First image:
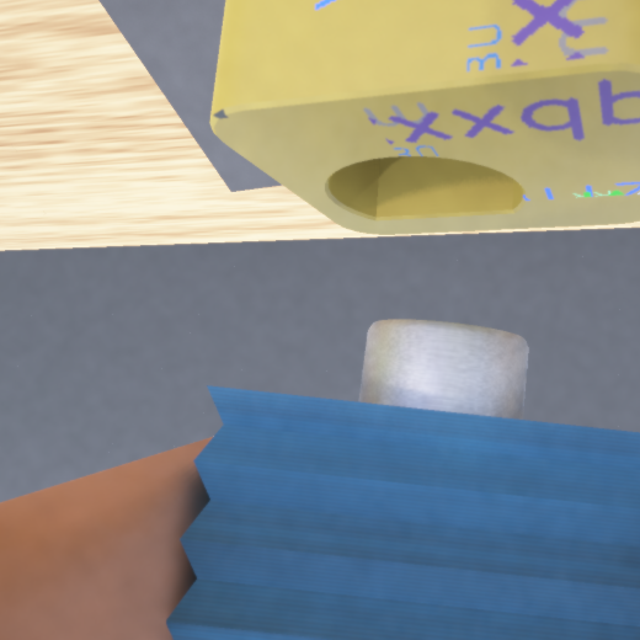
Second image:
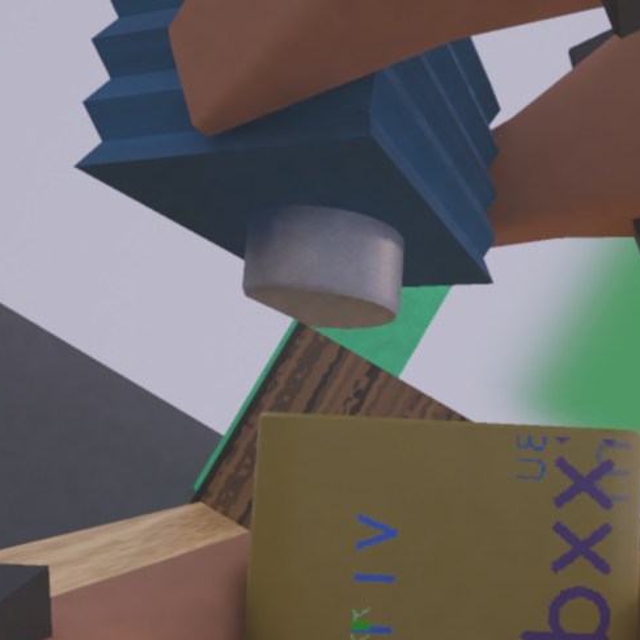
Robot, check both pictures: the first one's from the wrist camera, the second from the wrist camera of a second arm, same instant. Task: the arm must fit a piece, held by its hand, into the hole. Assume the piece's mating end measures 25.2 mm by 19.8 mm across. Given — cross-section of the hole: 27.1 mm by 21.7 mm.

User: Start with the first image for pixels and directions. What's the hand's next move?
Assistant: Swing the piece's rear end 4 deg to the right, pivoting on its tip. Twist it 17 deg anticlockwise, as seen from its rear end. Move the piece 4 mm to the left and 15 mm nearer to the camera. Then slide it straight in.
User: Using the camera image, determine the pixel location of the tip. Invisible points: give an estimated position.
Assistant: [448, 333]
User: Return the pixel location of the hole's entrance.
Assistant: [425, 197]
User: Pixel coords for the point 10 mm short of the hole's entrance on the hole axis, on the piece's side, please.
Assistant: [422, 266]
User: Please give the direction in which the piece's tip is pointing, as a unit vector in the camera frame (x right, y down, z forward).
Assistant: [0.11, -0.97, 0.20]
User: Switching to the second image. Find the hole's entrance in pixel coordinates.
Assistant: [413, 423]
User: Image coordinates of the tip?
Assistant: [319, 311]
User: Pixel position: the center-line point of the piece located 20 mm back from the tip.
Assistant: [328, 190]
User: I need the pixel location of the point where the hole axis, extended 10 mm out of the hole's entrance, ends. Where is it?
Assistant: [417, 358]
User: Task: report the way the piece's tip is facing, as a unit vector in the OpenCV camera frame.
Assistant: [-0.04, 0.99, -0.15]
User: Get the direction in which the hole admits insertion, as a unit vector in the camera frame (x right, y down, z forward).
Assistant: [-0.05, 1.00, -0.08]
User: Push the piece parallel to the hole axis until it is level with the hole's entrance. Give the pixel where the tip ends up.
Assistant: [311, 418]
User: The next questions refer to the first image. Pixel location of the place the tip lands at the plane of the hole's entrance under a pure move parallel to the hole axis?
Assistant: [452, 231]
